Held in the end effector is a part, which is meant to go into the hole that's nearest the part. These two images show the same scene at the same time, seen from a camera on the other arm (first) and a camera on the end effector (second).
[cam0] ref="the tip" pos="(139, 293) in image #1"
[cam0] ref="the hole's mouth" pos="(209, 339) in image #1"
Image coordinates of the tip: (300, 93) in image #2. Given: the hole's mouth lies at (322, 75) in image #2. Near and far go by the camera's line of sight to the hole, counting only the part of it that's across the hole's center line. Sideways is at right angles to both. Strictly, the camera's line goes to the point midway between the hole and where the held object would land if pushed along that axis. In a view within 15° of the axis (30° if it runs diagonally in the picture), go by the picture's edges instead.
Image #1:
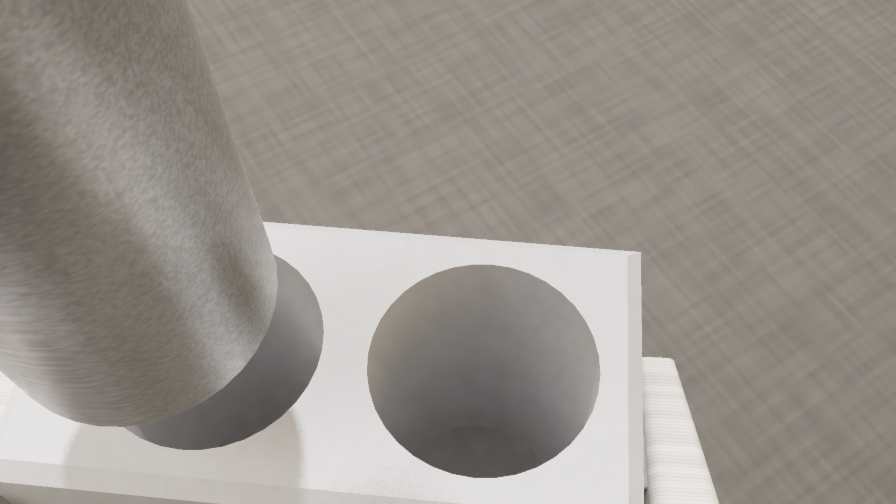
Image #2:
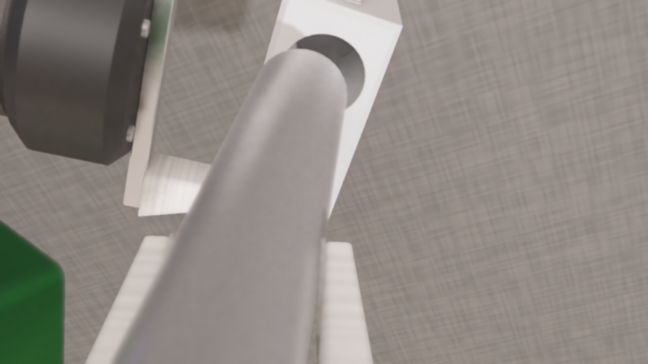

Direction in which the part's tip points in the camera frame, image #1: [0.00, 0.49, 0.87]
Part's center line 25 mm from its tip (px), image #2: (288, 132)
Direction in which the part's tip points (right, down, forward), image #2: [0.09, -0.49, 0.87]
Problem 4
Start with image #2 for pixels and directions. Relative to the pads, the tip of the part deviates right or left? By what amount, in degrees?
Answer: 3 deg right
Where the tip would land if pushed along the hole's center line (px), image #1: (193, 382)
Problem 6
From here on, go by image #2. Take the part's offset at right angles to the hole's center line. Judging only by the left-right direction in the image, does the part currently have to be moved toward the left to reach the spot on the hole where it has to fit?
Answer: No
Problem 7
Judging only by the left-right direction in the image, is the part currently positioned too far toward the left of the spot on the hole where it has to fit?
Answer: Yes
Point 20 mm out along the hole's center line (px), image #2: (319, 100)
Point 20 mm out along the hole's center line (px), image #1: (161, 247)
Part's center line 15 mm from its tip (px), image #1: (82, 208)
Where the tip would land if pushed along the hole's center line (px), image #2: (305, 69)
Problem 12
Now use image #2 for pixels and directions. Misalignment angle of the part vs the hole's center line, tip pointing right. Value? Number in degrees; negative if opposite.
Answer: +3
